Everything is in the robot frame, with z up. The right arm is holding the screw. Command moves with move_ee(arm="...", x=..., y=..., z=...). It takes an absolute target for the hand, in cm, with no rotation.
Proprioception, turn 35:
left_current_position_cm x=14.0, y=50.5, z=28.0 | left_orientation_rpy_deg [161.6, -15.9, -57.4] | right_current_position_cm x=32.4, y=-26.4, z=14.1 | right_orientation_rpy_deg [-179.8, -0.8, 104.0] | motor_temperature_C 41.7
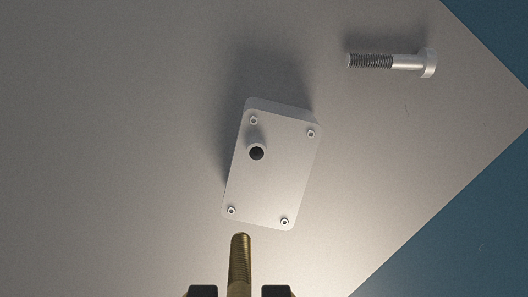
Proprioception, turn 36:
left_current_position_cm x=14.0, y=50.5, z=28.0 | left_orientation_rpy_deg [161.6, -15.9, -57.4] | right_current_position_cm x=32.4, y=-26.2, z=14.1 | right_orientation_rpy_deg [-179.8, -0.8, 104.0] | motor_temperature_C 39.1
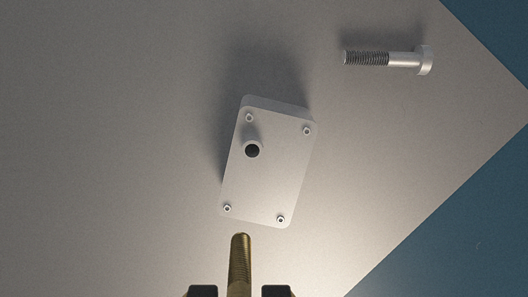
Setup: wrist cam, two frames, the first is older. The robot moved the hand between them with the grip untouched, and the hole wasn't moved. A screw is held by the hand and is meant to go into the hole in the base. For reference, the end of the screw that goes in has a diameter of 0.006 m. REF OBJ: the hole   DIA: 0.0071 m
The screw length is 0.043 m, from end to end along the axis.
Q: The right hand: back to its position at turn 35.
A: move_ee(arm="right", x=32.4, y=-26.4, z=14.1)
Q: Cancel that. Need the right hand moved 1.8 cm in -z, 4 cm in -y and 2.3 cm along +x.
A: move_ee(arm="right", x=34.7, y=-30.2, z=12.3)
